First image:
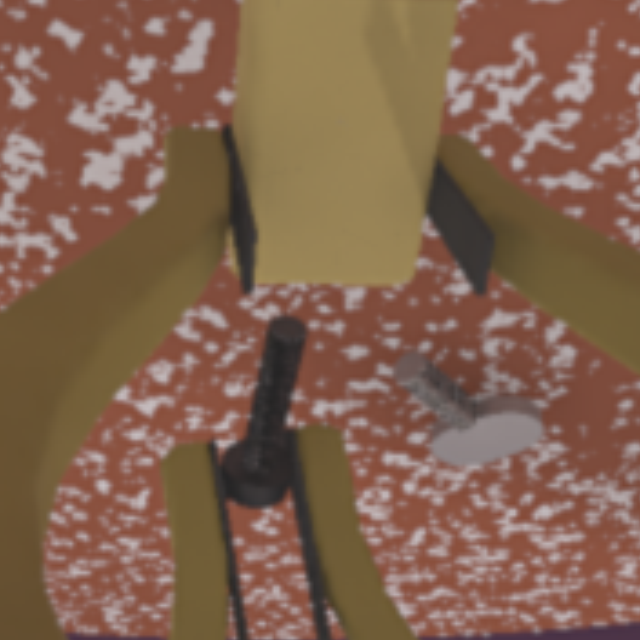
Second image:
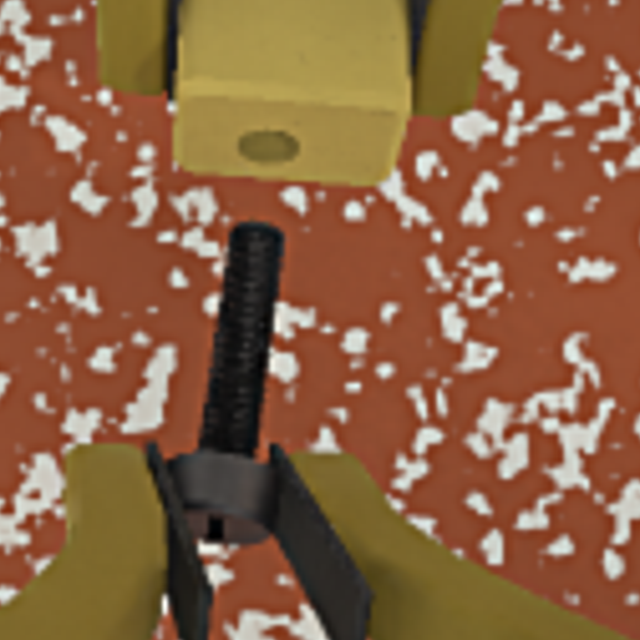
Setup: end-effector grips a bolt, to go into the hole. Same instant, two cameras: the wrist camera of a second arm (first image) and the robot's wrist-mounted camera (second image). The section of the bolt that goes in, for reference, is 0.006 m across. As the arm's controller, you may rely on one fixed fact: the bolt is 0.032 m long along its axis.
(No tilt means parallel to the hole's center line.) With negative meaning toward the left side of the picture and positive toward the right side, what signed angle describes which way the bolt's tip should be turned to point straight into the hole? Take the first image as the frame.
-4°
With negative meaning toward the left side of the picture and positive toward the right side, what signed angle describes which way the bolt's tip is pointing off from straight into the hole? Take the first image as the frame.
+4°
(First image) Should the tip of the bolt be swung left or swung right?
It should be swung left.
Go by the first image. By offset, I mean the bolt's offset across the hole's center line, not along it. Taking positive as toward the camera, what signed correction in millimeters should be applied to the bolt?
-2 mm
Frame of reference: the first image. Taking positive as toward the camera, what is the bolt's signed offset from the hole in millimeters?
+2 mm
